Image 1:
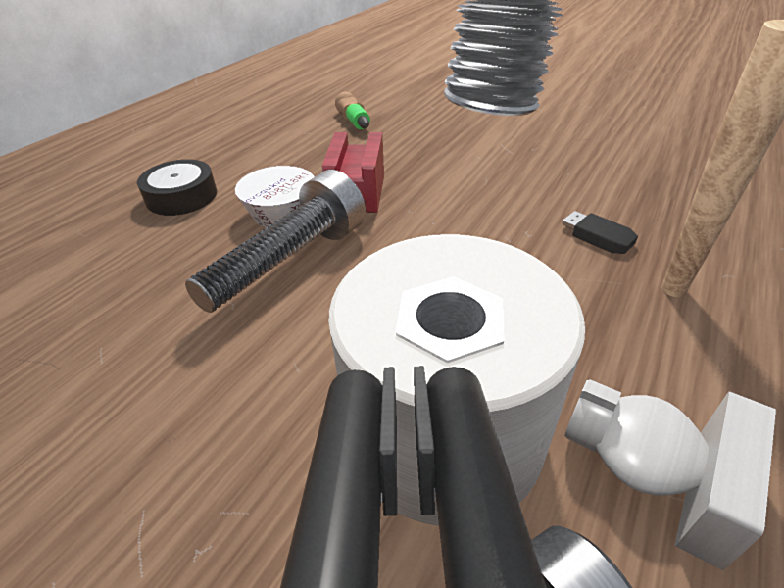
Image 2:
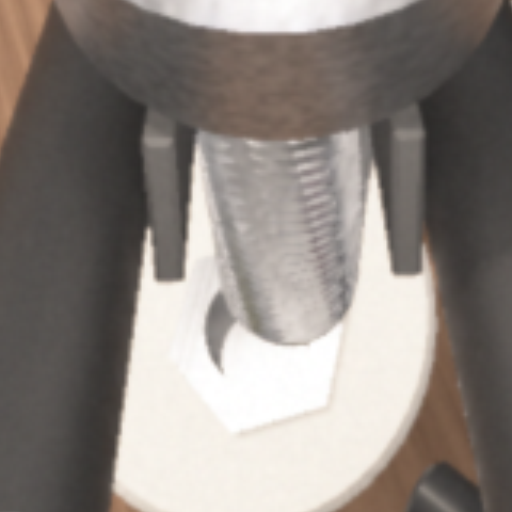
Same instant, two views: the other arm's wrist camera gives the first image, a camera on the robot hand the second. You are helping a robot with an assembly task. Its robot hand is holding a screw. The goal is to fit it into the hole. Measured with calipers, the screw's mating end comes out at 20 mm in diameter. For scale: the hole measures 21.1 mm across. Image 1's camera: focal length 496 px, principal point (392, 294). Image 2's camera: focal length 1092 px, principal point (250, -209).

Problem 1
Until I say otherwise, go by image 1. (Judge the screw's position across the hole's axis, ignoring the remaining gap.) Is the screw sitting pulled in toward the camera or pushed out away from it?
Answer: Pulled in toward the camera, 4.1 mm.
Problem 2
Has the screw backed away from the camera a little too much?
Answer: No
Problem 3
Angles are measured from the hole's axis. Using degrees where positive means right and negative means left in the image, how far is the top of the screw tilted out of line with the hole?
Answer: 6.5°
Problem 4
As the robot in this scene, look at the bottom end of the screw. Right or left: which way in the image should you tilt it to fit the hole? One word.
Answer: right
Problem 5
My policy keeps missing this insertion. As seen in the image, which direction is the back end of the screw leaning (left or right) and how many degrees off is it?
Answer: Right, 6.5 degrees
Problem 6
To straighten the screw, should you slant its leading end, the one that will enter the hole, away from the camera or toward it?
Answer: away
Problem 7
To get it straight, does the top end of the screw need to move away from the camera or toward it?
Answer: Toward
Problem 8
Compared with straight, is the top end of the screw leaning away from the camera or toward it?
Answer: Away
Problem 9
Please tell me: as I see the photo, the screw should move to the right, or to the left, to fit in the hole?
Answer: To the left
